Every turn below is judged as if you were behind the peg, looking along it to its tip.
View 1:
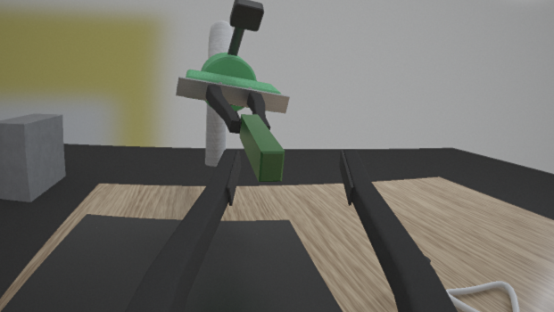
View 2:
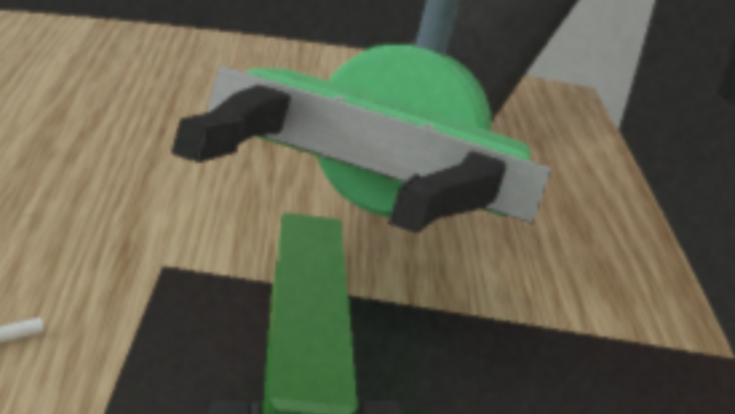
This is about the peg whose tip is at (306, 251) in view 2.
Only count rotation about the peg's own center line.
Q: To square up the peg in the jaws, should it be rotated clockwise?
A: no
